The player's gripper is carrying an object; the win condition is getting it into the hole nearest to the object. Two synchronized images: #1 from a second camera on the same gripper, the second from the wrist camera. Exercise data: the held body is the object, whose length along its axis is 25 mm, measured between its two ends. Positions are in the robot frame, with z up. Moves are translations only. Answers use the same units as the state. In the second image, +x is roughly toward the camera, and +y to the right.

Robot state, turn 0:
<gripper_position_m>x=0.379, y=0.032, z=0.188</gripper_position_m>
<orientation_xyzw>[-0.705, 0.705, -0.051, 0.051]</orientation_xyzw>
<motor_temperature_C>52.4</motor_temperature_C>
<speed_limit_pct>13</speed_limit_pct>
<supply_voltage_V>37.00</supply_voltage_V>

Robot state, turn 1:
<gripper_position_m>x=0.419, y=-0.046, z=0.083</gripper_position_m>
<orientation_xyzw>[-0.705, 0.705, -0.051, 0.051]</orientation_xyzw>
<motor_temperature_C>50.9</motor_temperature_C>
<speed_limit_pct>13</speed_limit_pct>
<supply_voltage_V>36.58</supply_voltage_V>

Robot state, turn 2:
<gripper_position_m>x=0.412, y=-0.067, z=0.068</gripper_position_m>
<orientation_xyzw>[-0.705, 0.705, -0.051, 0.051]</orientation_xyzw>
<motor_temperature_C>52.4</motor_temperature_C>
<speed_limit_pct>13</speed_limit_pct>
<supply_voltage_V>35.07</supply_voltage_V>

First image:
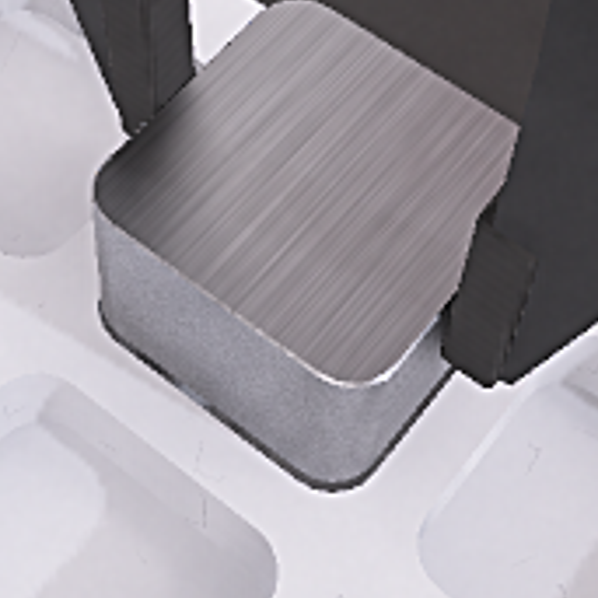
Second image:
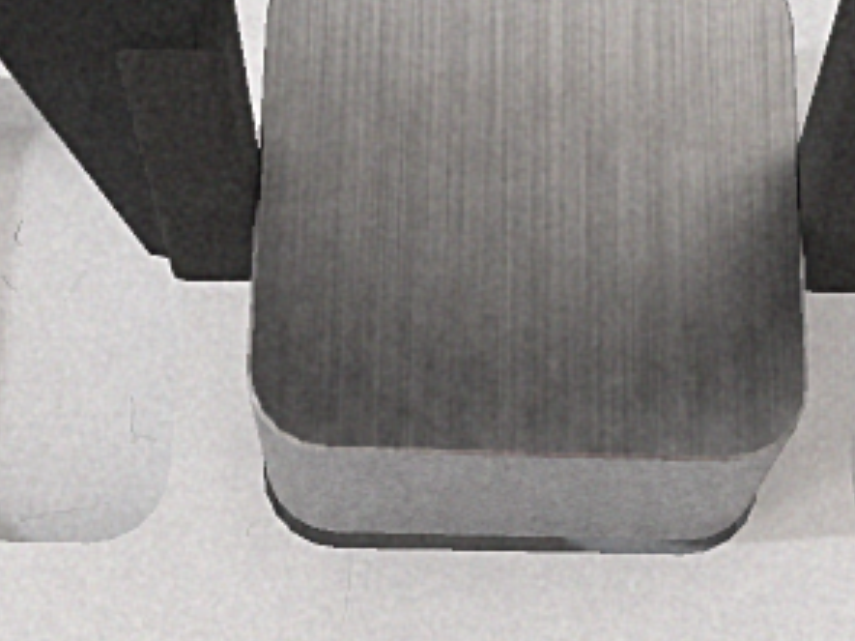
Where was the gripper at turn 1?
x=0.419, y=-0.046, z=0.083

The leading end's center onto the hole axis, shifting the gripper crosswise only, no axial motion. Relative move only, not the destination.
x=0.000, y=0.000, z=0.000
